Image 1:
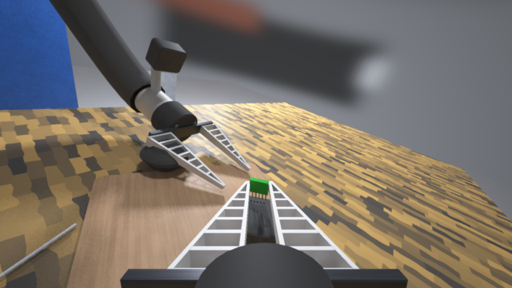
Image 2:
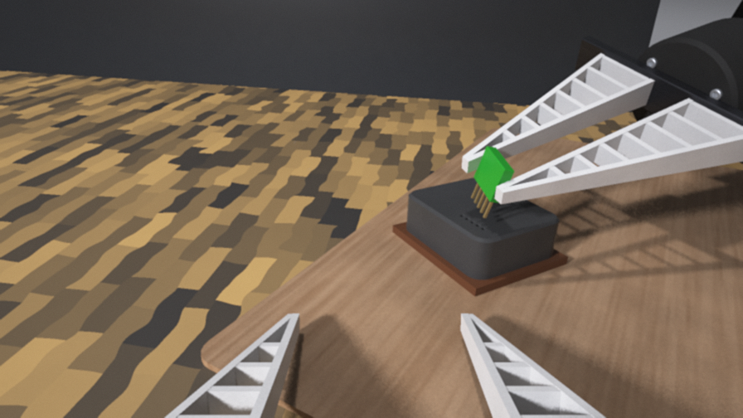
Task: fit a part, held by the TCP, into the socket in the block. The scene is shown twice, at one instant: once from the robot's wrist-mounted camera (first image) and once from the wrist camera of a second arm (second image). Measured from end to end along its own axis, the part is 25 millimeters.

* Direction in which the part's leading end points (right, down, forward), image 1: [0.00, 0.86, 0.51]
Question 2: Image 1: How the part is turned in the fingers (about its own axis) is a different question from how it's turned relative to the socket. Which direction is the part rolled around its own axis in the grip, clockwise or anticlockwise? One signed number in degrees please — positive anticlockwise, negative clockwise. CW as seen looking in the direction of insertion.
-17
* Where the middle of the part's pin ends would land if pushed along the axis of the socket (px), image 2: [476, 221]
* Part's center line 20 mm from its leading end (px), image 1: [259, 184]
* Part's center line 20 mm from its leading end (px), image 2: [495, 168]
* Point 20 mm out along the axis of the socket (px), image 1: [262, 186]
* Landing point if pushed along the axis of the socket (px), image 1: [257, 203]
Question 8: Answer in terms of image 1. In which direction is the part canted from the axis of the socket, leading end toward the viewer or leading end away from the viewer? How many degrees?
Away, 10°
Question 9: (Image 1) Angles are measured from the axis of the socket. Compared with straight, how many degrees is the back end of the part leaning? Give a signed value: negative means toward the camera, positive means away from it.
-10°
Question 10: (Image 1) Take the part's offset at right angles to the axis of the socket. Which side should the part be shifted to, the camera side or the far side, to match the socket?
The far side, 2.0 mm.
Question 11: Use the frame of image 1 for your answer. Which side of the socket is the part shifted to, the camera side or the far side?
The camera side, 2.0 mm.
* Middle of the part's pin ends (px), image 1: [259, 198]
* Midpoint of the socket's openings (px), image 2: [472, 222]
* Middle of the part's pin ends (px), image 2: [478, 207]
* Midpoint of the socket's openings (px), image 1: [257, 202]
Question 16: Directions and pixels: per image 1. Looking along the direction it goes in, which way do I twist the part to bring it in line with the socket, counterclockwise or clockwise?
Twist it 17° counterclockwise.
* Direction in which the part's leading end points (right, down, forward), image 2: [-0.24, 0.80, 0.55]
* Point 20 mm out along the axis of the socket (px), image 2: [478, 179]
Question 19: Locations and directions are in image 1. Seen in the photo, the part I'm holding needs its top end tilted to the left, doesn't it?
No
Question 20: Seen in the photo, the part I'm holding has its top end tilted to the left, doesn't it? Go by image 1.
Yes
